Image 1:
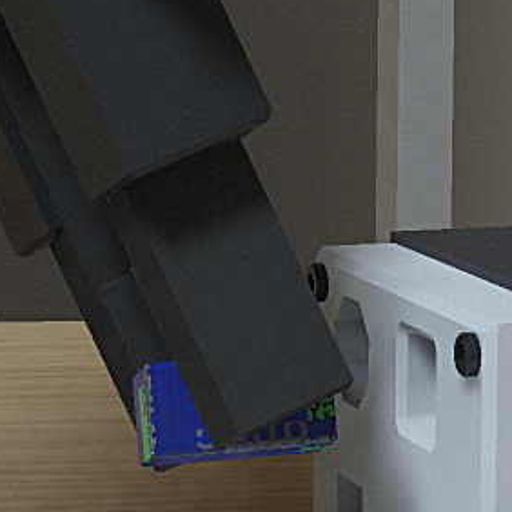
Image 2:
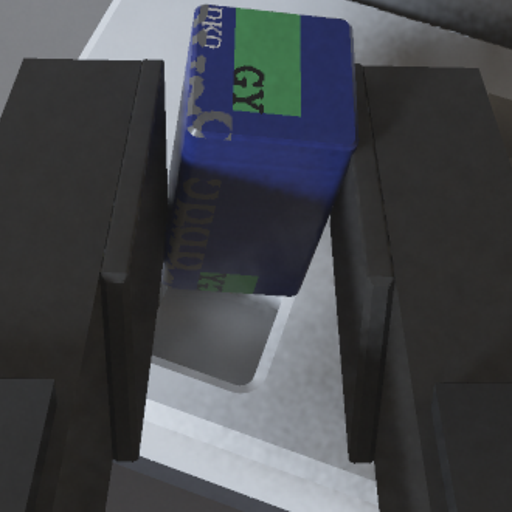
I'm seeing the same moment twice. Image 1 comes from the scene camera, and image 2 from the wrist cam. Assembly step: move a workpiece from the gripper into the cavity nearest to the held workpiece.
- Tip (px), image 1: (323,401)
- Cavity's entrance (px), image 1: (415,385)
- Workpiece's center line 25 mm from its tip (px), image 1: (167,413)
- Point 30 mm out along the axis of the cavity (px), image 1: (234,397)
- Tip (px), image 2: (232,231)
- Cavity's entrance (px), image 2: (209,301)
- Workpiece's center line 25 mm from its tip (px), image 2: (267,97)
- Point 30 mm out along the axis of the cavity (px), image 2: (215,166)
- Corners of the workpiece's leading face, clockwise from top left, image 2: (169,168), (298,179), (299,299), (159,289)
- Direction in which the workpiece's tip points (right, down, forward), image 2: [-0.17, 0.62, 0.77]
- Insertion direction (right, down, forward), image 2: [-0.08, 0.62, 0.78]
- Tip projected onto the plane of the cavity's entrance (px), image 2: (227,292)
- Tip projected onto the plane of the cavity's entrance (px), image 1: (411,395)

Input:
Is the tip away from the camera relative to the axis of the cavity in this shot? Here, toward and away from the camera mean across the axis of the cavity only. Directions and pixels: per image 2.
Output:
Yes

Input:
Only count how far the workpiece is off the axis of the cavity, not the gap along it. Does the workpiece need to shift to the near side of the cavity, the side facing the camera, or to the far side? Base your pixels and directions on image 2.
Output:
near

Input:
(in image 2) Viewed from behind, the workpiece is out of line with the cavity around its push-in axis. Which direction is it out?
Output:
Counterclockwise

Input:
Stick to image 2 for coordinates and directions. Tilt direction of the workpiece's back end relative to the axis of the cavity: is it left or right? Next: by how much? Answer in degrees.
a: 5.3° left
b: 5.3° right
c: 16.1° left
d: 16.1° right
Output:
b

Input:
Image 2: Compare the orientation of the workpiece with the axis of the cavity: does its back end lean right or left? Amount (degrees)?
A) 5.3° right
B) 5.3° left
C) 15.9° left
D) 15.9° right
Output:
A
